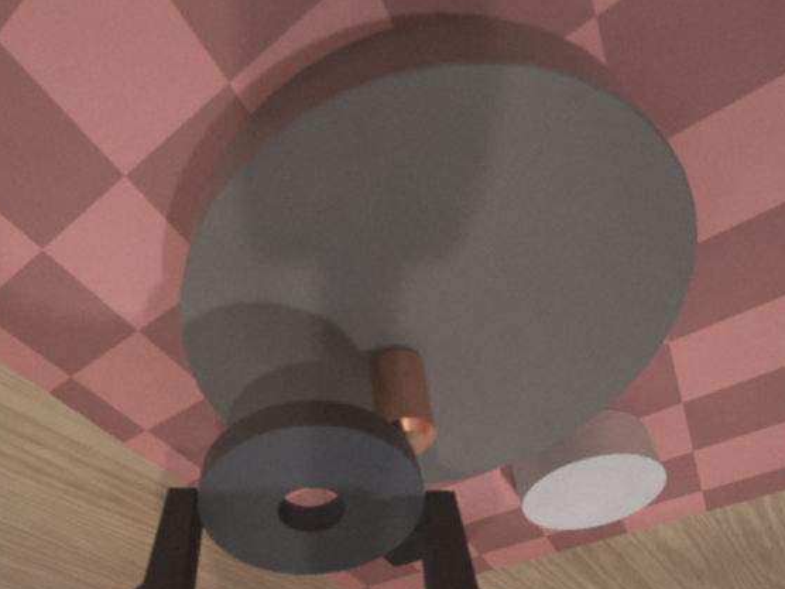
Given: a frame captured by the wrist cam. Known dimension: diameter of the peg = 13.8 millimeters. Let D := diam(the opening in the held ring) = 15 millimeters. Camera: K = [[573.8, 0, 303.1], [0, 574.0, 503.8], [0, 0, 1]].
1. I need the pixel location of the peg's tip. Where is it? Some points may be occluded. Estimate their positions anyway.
(406, 444)

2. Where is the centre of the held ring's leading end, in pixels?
(310, 485)

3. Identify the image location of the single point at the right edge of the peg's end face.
(428, 442)

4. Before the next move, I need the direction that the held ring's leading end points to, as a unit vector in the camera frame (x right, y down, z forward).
[-0.03, -0.75, 0.66]

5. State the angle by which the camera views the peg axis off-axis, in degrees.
51

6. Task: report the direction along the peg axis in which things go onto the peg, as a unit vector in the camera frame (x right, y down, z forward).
[0.00, -0.83, 0.55]

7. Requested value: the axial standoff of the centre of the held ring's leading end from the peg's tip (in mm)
8.2

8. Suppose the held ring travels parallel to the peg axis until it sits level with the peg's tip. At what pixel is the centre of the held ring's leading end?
(309, 456)

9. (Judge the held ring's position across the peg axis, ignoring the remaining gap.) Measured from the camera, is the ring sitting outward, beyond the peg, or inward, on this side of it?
Outward

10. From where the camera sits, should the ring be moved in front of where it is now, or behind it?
in front

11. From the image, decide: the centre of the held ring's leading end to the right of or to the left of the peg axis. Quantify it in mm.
22.8 mm left

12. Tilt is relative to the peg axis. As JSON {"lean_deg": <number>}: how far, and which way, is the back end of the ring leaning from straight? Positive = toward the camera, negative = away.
{"lean_deg": 7}

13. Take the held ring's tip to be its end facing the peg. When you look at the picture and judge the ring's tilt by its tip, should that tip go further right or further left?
The tip should go further right.

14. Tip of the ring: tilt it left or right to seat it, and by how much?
Right by 3°
